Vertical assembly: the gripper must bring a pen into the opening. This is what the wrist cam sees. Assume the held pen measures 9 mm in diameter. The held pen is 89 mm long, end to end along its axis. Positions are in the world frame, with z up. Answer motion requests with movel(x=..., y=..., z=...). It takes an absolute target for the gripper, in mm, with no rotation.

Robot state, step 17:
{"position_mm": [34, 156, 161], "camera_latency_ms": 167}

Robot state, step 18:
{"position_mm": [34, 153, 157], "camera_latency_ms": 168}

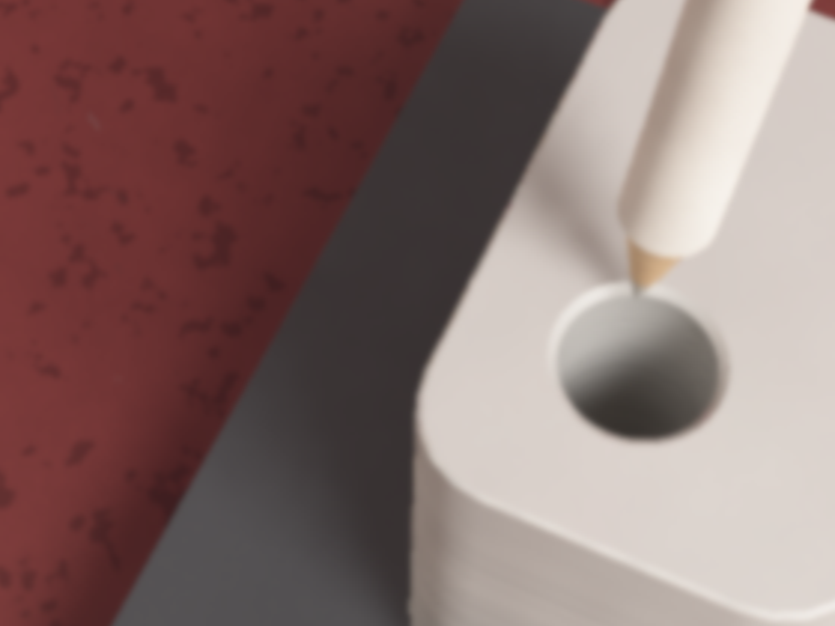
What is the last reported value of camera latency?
168 ms

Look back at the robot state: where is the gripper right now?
[34, 153, 157]

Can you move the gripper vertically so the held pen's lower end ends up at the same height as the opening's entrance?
movel(x=34, y=153, z=155)

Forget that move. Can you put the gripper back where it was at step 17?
movel(x=34, y=156, z=161)
